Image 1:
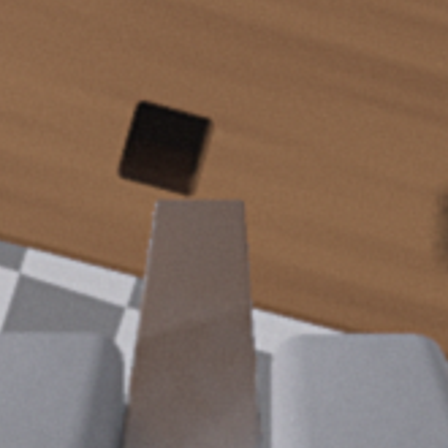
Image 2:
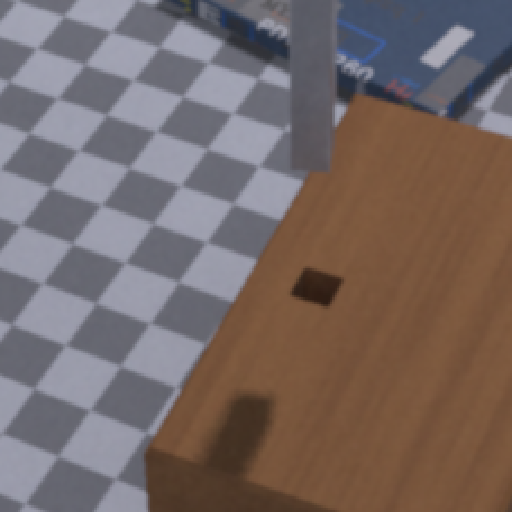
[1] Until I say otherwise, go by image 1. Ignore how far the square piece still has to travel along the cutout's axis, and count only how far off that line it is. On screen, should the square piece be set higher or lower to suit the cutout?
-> higher
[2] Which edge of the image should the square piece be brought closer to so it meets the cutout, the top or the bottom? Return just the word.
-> top
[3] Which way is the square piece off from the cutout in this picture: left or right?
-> right
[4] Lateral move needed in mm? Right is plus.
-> -4 mm
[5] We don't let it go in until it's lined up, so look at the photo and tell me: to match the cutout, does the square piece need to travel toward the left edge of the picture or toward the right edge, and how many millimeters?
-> Toward the left edge, 4 mm
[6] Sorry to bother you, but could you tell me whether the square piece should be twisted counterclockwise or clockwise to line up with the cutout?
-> Clockwise
